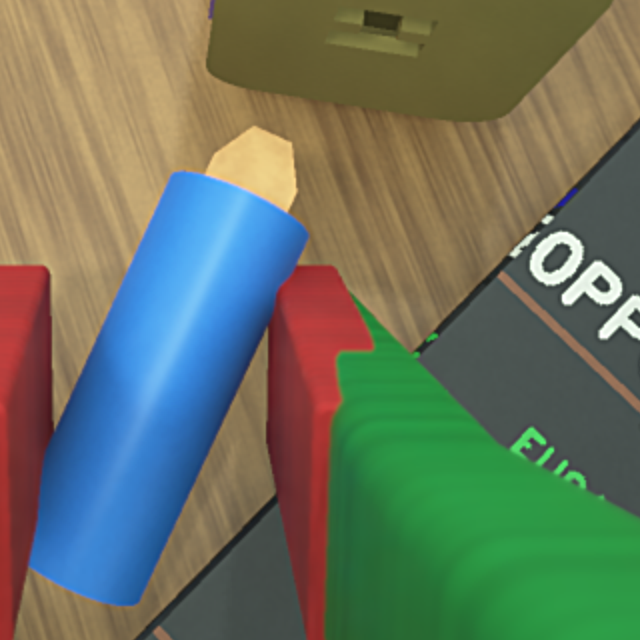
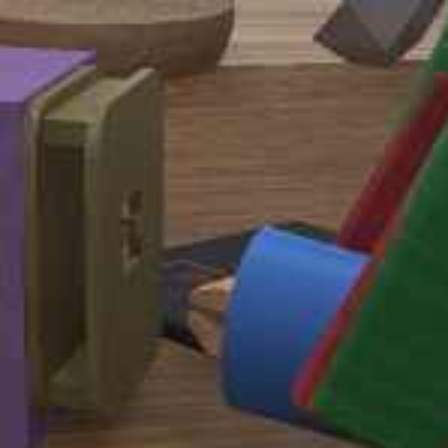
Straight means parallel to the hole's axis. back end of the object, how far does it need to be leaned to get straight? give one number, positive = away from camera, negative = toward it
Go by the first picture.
-4°
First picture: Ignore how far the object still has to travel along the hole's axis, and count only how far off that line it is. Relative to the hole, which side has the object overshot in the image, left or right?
Left
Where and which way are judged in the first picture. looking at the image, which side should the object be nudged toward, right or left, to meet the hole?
right
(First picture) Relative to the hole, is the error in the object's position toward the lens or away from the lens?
Away from the lens
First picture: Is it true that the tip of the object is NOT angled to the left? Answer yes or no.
yes
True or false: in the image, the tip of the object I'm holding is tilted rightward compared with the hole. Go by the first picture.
True
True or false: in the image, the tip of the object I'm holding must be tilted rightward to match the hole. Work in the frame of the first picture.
False
